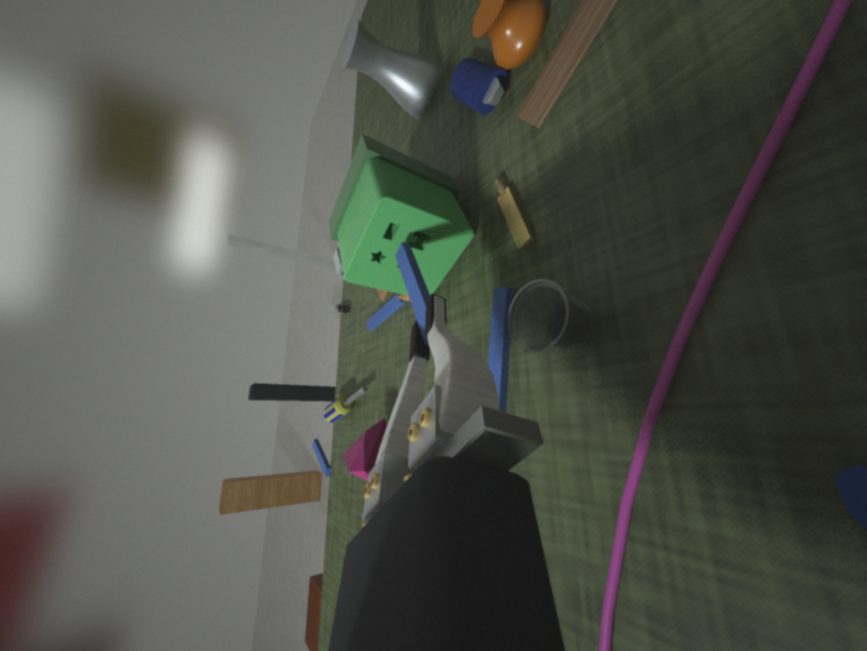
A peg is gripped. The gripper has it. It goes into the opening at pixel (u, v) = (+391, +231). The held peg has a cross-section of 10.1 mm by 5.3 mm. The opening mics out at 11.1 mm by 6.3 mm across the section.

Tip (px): [402, 249]
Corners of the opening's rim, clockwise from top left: [390, 222], [400, 225], [392, 240], [382, 237]
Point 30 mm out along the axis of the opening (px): [401, 265]
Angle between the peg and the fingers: 19°
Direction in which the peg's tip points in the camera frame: [-0.28, -0.73, 0.62]
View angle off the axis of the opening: 36°

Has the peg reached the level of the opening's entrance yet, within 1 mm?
No
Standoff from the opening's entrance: 7 mm
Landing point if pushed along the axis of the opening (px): [400, 243]

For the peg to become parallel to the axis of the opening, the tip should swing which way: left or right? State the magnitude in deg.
Right, 1°

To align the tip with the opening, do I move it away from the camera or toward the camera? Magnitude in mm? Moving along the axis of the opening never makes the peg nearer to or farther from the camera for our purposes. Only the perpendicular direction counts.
Toward, 10 mm

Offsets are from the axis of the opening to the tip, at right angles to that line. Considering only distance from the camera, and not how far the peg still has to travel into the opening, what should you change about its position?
Move it closer to the camera

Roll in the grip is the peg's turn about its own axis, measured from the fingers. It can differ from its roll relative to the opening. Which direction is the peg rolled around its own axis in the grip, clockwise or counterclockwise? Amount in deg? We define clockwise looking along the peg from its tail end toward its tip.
0°

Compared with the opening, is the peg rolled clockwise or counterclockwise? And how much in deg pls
Counterclockwise, 3°
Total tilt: 2°
